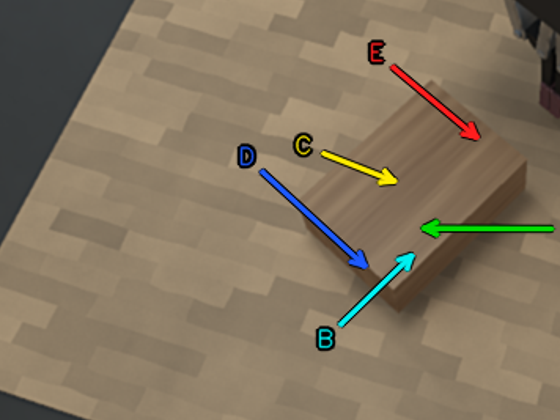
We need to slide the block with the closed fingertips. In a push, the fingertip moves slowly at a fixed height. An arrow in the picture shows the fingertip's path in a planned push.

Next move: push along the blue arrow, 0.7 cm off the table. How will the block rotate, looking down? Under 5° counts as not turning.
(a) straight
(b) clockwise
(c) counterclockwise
c
